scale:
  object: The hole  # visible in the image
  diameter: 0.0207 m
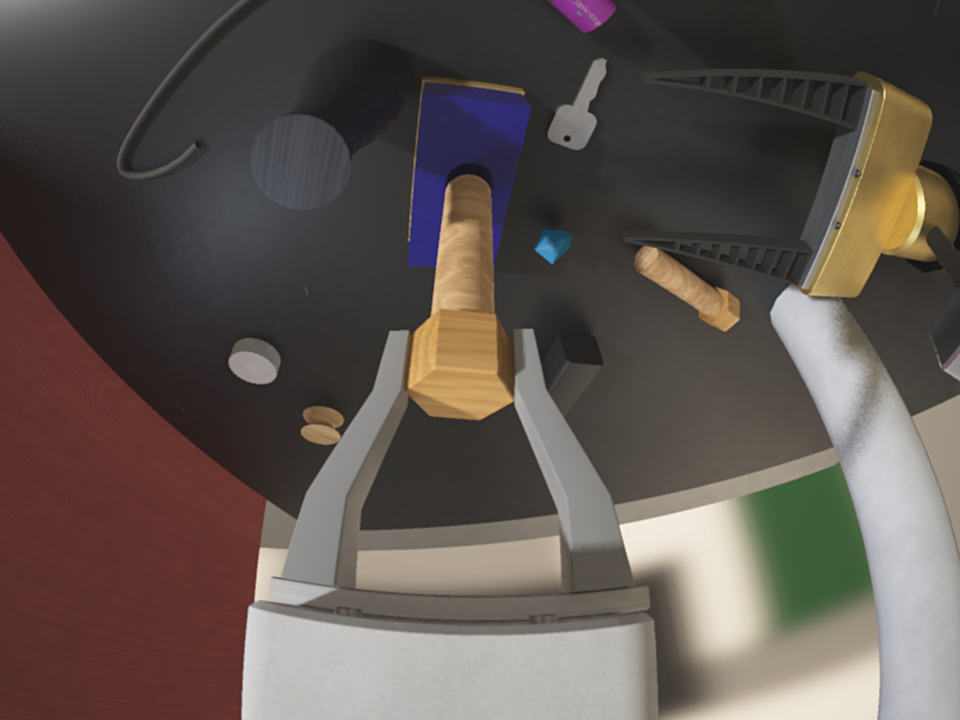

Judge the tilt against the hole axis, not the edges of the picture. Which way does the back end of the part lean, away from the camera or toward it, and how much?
Away from the camera, 3.5 degrees.

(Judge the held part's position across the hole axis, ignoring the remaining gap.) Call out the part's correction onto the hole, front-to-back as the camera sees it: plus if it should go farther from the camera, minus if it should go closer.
-1.1 mm

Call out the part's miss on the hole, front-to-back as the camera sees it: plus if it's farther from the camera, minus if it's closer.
+1.1 mm

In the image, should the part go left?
No

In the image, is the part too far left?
Yes

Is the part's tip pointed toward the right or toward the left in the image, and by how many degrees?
Toward the right, 4.6°
